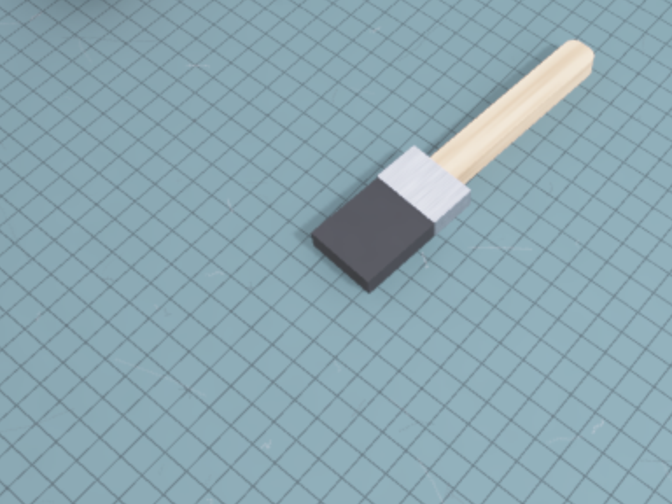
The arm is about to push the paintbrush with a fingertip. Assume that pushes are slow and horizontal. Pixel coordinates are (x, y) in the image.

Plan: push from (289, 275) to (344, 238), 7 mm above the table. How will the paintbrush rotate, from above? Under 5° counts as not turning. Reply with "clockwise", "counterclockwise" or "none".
none
